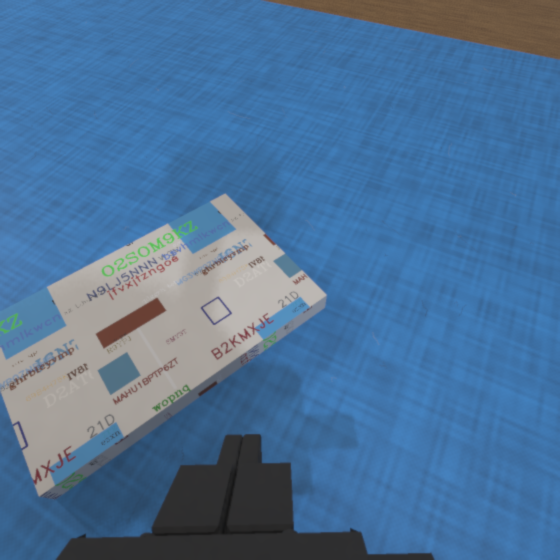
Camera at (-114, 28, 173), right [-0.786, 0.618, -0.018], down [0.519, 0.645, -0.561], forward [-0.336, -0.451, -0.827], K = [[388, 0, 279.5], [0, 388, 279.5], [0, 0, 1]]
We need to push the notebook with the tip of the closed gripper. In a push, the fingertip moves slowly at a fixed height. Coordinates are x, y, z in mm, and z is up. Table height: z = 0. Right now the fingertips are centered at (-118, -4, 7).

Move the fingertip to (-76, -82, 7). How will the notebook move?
It slides, and turns clockwise by about 30° (seen from above).
